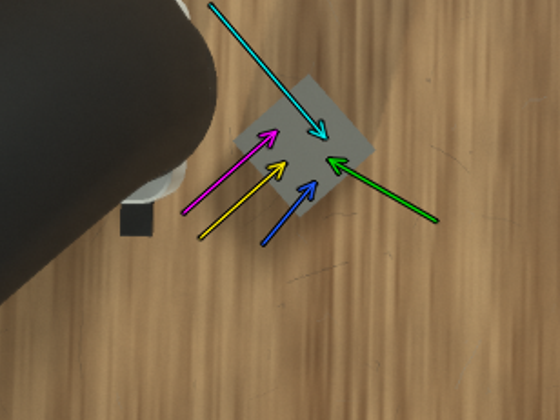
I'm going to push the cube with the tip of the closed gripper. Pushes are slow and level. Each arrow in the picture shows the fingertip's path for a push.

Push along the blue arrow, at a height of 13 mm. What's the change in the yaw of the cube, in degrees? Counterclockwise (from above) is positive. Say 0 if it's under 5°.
34
